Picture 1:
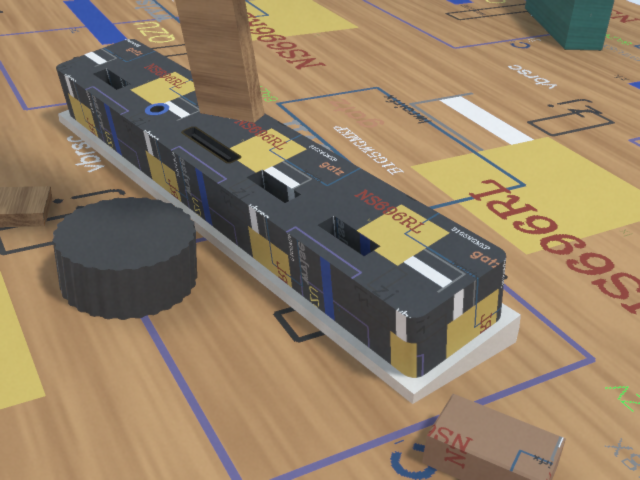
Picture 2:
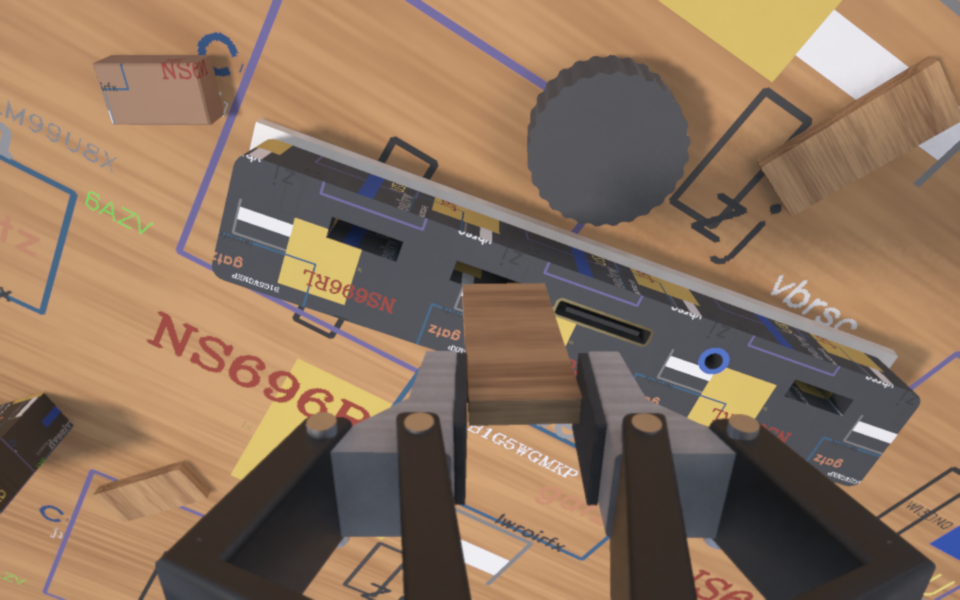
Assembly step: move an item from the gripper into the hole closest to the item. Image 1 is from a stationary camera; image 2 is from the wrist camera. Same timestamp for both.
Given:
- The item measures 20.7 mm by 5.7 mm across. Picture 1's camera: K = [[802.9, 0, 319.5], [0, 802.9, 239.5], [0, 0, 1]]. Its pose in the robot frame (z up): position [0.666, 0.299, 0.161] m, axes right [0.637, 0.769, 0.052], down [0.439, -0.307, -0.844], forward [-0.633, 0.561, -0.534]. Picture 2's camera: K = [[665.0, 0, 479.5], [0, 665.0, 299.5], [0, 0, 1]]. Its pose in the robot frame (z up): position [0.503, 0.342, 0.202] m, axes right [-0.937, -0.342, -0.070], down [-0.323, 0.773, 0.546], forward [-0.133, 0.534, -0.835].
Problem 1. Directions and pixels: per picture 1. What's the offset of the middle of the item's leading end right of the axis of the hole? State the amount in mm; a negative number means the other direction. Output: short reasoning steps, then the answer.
Tip at [232, 114], hole at [273, 185]
Gap along the axis ≈ 32.3 mm
Pushed straight in, it lands at [245, 199]
Its miss has a component of 29.2 px left
Scale that way ≈ 2.98 px/mm
Offset = 29.2 / 2.98 = 9.8 mm
So: -9.8
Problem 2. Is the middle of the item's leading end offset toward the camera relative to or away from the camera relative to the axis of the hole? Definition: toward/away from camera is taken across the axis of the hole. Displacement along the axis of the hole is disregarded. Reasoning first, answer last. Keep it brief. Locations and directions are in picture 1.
Picture 1: tip at [232, 114], hole at [273, 185]
Picture 2: tip at [503, 293], hole at [486, 282]
Let g be the gap along the axis, d the offset away from picture 1's camera, and s the offset to the right in picture 1
s ≈ -9.8 mm
In picture 1 it looks 23.5 mm out along the axis: 0.83 g + 0.56 d + 0.01 s = 23.5
In picture 2 it looks 4.2 mm across the axis (right is positive): 0.62 d - 0.79 s = 4.2
Solving: g = 32.3 mm, d = -5.7 mm
So: Toward
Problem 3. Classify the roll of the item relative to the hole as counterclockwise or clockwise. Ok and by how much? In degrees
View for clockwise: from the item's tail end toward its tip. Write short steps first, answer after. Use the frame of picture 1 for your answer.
Across its tip, its midline runs from [205, 109] to [259, 118]
Matched to the hole, that would run from [213, 104] to [251, 123]
So it's rolled about 20° counterclockwise
So: Counterclockwise, 20 degrees
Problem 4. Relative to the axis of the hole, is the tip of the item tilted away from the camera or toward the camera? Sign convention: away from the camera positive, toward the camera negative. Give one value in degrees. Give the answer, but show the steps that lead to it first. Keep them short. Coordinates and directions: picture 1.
Tip at [232, 114]
30 mm back along its center line: [213, 20]
If it were straight, that would be at [217, 21]
The difference has a component of 2.2 px away from the camera
At about 1.37 px/mm, that's 2.2 / 1.37 = 1.6 mm
Its tail end leans asin(1.6 / 30) = 3° that way, so its tip points toward the camera
So: -3
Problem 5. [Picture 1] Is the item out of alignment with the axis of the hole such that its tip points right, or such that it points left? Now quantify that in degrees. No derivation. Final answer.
Right, 2 degrees
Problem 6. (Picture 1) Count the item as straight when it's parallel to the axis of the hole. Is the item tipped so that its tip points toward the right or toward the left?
Its tip points toward the right.
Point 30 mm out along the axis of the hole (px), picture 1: [262, 107]
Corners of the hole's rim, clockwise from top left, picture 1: [246, 177], [262, 169], [301, 194], [284, 203]
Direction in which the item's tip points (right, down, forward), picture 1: [0.11, 0.81, 0.58]
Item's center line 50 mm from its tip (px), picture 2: [524, 407]
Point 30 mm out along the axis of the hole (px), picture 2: [486, 326]
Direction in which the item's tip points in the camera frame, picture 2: [-0.05, -0.43, 0.90]
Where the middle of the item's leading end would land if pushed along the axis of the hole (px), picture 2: [501, 249]
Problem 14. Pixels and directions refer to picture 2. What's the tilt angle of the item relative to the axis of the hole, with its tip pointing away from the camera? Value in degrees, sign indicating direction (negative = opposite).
-1
